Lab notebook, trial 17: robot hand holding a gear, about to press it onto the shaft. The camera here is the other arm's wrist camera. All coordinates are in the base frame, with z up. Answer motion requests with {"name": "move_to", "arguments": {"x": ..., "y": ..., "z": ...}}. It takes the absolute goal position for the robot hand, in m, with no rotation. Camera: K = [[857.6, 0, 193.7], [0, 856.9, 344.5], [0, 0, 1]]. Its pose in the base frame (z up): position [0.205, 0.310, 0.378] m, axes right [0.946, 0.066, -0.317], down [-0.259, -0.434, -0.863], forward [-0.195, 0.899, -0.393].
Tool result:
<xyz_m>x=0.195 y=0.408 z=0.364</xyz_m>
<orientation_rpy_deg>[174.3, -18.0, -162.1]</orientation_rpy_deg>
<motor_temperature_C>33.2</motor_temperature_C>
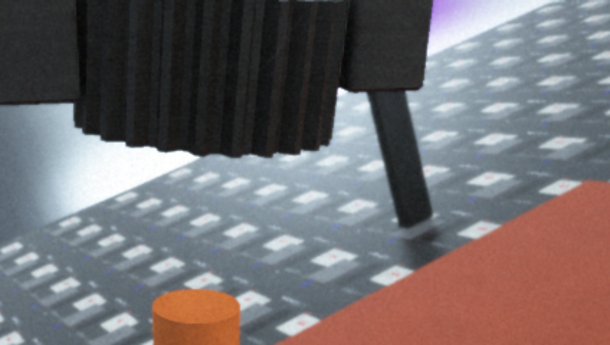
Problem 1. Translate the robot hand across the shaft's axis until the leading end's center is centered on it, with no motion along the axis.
{"name": "move_to", "arguments": {"x": 0.195, "y": 0.404, "z": 0.364}}

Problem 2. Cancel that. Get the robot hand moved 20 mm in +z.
{"name": "move_to", "arguments": {"x": 0.195, "y": 0.408, "z": 0.384}}
